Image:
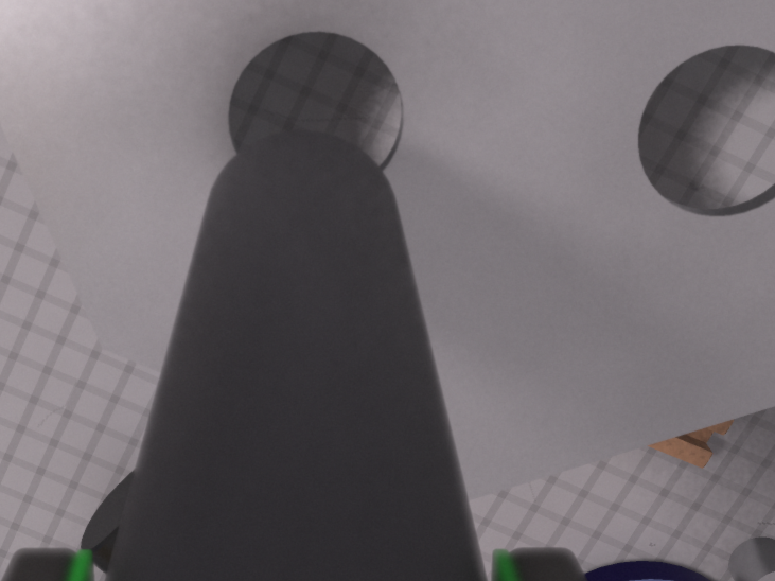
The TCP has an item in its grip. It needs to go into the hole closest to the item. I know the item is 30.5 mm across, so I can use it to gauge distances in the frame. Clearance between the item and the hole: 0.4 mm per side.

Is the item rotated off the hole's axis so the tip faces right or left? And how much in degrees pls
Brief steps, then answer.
Tip at (301, 224)
50 mm back along its center line: (299, 362)
If it were straight, that would be at (309, 362)
The difference has a component of 10.3 px left
At about 8.58 px/mm, that's 10.3 / 8.58 = 1.2 mm
Its tail end leans asin(1.2 / 50) = 1° that way, so its tip points right
So: 1 degree right
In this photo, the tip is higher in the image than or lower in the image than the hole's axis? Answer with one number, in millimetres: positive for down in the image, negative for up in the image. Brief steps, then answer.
Tip at (301, 224), hole at (315, 118)
Gap along the axis ≈ 29.6 mm
Pushed straight in, it lands at (298, 171)
Its miss has a component of 53.1 px down in the image
Scale that way ≈ 5.36 px/mm
Offset = 53.1 / 5.36 = 9.9 mm
So: +9.9
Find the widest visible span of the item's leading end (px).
193
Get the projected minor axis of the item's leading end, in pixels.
182
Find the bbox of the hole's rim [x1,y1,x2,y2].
[228, 32, 403, 201]
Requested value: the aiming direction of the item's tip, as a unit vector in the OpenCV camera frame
[0.05, -0.31, 0.95]
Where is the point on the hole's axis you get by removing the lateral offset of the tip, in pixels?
(321, 163)
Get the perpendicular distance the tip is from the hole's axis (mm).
10.3
